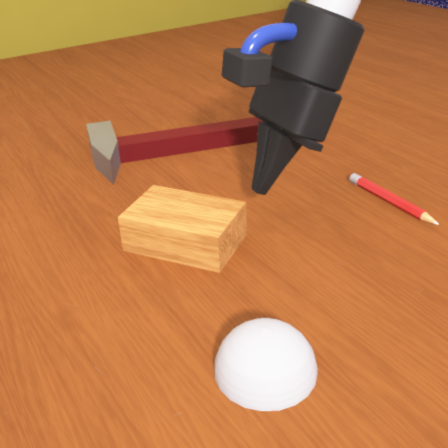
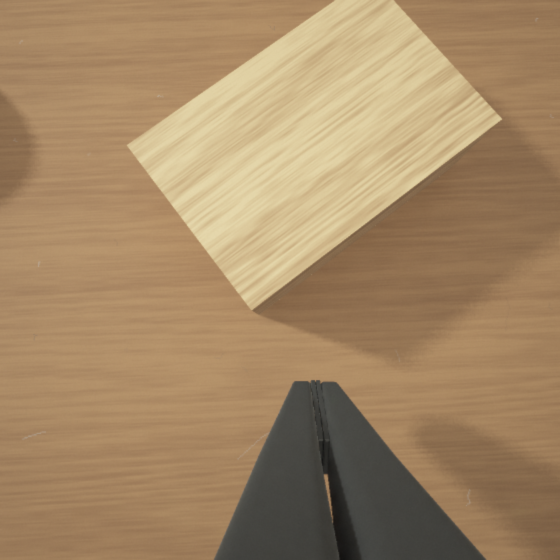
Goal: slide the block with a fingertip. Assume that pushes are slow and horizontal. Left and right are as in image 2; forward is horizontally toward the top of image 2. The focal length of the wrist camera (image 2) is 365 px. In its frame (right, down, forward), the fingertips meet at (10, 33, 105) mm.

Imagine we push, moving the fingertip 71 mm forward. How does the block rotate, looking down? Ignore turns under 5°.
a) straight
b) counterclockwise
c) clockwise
c

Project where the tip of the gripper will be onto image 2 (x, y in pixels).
(310, 159)
